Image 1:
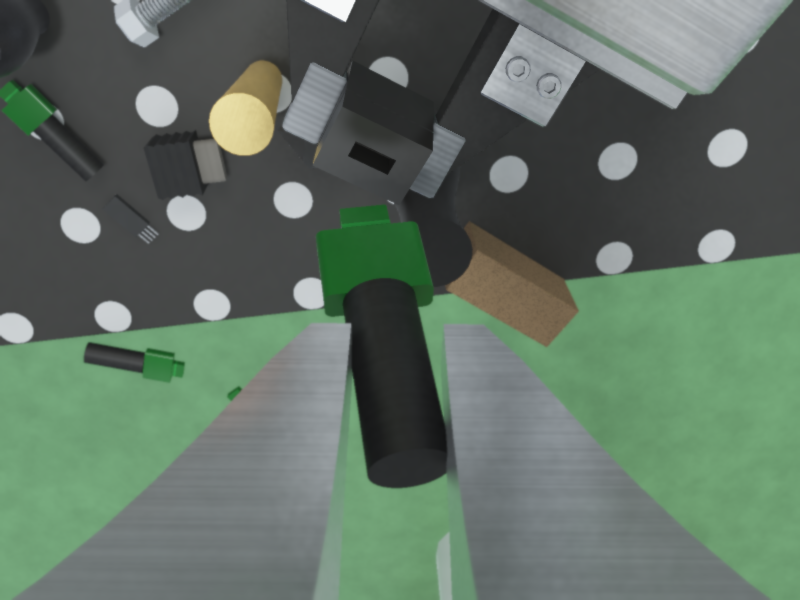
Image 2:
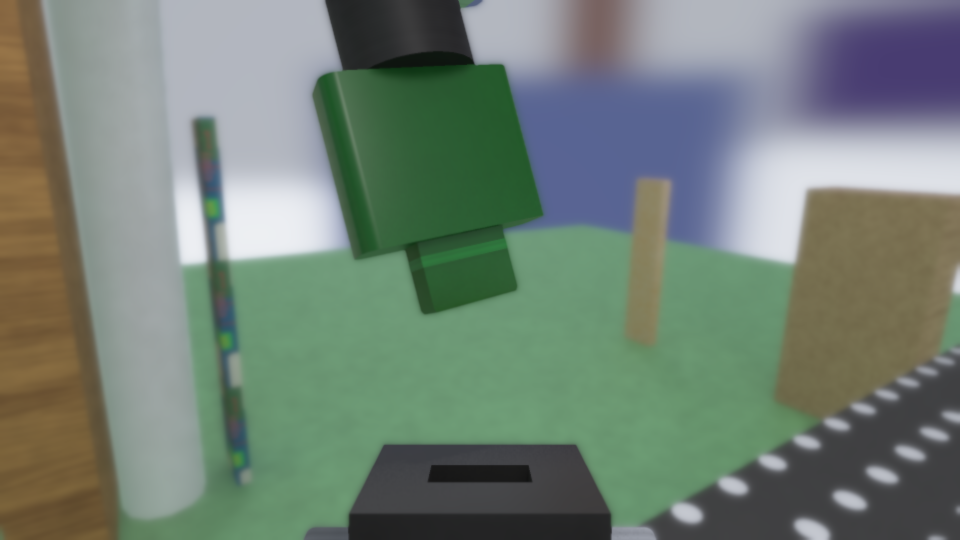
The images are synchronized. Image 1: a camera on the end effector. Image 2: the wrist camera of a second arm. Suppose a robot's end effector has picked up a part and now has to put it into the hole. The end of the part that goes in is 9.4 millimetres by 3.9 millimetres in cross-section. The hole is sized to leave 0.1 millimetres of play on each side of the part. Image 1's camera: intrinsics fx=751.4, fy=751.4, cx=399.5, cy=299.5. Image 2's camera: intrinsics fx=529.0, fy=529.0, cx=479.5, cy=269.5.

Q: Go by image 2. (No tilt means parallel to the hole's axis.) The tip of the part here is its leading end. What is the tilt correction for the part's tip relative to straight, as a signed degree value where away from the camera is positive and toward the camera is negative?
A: +3°
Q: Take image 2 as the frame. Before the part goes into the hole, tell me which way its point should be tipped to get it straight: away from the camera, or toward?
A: Away
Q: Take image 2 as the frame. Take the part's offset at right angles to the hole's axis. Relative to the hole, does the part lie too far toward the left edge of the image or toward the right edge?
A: It lies too far toward the left edge.
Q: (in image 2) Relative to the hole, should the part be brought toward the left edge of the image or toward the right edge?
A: It should be brought toward the right edge.
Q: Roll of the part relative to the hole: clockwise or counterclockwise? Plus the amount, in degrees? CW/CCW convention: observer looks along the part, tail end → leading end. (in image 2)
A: counterclockwise, 27°
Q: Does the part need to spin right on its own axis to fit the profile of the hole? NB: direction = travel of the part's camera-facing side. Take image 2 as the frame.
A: no
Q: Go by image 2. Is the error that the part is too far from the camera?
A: Yes
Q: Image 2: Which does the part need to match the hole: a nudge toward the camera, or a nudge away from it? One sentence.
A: It needs a nudge toward the camera.
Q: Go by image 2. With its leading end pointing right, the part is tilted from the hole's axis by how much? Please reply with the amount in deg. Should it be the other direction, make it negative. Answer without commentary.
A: 15
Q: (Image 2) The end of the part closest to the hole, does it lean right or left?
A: It leans right.
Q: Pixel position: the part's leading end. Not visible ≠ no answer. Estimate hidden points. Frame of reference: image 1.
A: (363, 213)
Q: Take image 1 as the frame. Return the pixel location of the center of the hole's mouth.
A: (372, 158)
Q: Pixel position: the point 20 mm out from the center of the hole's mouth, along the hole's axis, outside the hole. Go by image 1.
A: (364, 210)
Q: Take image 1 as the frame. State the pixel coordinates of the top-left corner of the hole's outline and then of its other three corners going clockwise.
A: (355, 141), (396, 160), (387, 174), (347, 156)
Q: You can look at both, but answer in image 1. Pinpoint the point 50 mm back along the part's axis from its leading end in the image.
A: (402, 427)
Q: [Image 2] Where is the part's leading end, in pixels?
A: (470, 303)
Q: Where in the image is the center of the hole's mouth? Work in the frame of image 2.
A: (479, 473)
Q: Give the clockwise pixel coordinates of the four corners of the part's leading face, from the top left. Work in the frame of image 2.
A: (424, 315), (499, 294), (516, 291), (437, 313)
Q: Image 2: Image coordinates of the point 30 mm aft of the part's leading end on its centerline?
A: (396, 18)
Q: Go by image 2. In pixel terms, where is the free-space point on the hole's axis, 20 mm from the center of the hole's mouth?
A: (479, 263)
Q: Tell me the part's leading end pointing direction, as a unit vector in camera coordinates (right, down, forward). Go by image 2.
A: [0.25, 0.97, -0.02]
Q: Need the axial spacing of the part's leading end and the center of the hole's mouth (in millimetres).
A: 16 mm
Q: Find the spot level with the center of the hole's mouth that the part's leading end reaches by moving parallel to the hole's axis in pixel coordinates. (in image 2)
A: (470, 459)
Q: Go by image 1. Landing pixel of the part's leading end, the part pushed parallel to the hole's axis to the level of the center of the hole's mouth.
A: (368, 172)
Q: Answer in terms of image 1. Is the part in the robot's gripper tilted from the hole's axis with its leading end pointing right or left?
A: left
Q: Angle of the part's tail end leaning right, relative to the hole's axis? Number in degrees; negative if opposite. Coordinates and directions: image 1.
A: 13
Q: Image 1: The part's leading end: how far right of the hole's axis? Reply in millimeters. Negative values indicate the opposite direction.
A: 0
